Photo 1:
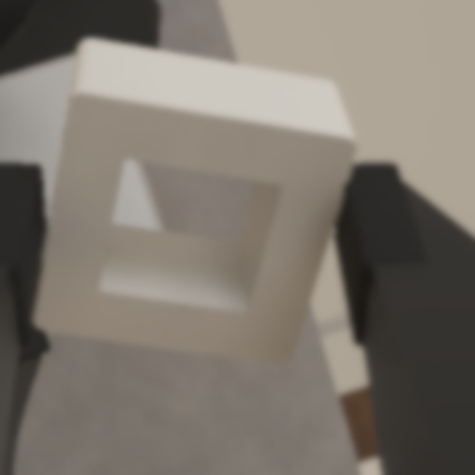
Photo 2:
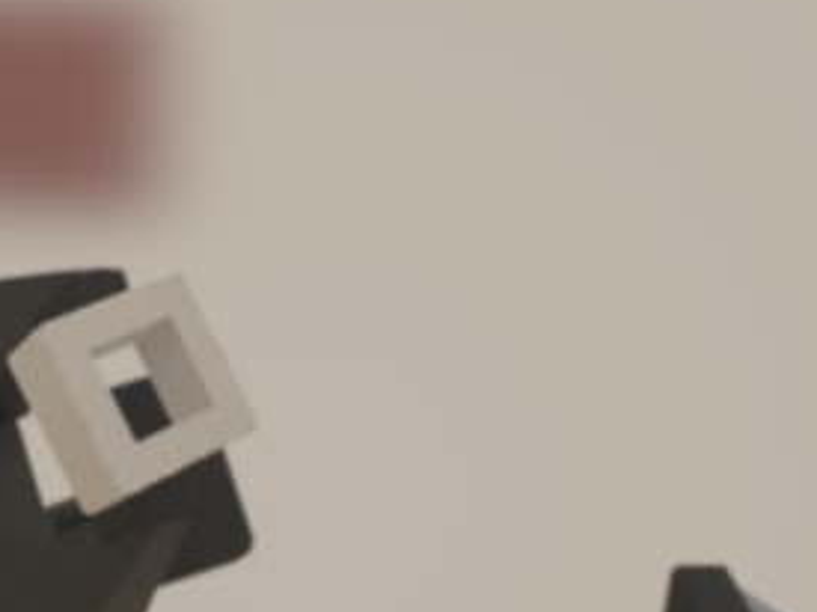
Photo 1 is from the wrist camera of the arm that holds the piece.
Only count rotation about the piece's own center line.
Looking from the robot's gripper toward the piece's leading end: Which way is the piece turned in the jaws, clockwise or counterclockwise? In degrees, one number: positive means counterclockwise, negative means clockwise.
-11

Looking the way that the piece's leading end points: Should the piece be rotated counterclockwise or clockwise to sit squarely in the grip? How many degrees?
counterclockwise, 11 deg

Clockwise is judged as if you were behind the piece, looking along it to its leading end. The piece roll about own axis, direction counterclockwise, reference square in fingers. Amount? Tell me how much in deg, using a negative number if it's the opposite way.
-11
